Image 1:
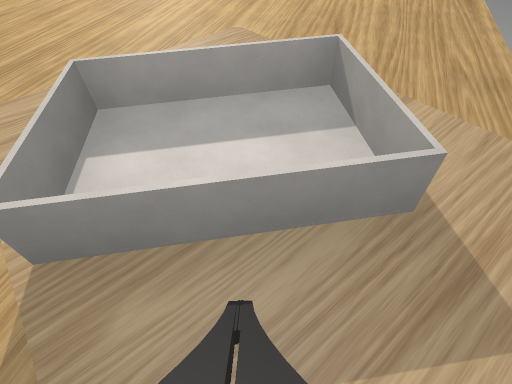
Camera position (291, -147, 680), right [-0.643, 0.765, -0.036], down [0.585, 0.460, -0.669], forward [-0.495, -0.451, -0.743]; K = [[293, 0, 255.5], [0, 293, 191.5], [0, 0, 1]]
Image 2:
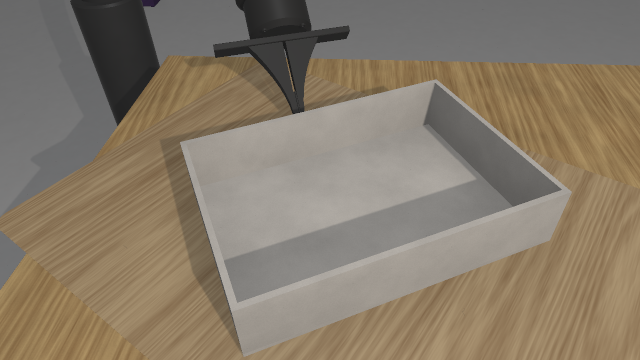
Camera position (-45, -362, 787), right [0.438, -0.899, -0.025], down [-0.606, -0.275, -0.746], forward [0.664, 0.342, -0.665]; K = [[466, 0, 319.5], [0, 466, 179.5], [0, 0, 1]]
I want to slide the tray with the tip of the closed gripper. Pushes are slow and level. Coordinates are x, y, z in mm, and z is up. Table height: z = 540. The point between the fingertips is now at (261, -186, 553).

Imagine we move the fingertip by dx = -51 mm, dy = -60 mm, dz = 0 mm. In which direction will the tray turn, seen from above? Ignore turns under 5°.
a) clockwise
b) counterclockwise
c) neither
c

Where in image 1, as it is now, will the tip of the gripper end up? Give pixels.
(224, 179)

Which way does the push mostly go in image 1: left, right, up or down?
up

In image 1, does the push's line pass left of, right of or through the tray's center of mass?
Through it

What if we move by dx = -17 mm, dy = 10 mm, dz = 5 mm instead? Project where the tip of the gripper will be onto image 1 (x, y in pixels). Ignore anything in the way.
(283, 287)

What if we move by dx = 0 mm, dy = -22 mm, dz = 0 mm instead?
(206, 276)

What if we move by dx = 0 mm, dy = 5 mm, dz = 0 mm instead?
(249, 314)

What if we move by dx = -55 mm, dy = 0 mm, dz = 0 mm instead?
(310, 225)
